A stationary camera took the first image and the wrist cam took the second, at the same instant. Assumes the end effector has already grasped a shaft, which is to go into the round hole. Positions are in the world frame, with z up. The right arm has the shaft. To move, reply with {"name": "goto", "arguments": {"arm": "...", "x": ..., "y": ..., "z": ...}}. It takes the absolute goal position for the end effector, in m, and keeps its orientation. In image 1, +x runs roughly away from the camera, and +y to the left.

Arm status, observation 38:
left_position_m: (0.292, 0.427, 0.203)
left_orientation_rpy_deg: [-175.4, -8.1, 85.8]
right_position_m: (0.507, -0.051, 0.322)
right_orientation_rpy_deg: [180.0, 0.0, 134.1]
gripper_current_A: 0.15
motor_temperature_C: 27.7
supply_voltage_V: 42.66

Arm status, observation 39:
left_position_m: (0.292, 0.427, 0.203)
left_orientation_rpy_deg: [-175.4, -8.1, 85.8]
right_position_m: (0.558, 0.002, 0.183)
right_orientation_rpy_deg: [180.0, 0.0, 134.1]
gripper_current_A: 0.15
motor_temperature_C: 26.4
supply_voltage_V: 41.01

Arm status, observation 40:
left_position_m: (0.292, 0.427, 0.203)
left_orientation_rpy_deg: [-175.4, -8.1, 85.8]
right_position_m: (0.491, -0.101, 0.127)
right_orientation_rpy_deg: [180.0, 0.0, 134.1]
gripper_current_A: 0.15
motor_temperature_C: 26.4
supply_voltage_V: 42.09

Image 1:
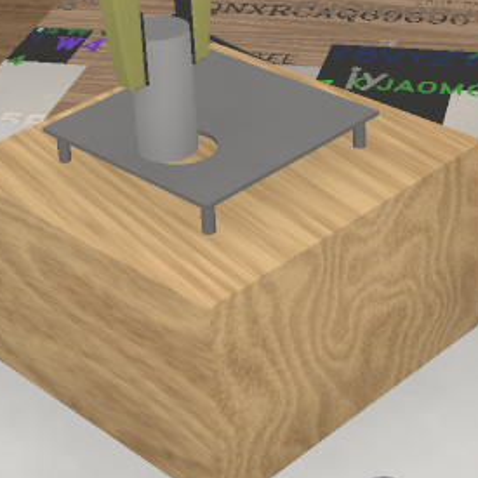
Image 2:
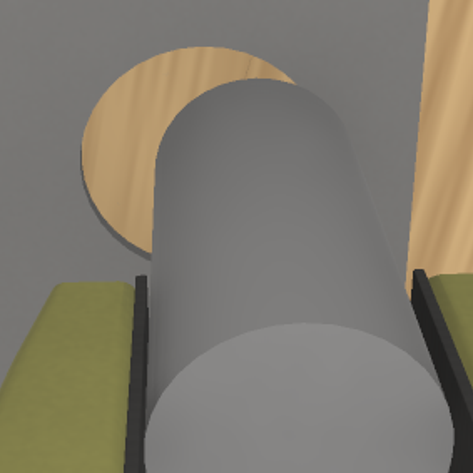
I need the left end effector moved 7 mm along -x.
{"name": "goto", "arguments": {"arm": "left", "x": 0.285, "y": 0.427, "z": 0.203}}
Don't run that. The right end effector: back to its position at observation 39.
{"name": "goto", "arguments": {"arm": "right", "x": 0.558, "y": 0.002, "z": 0.183}}
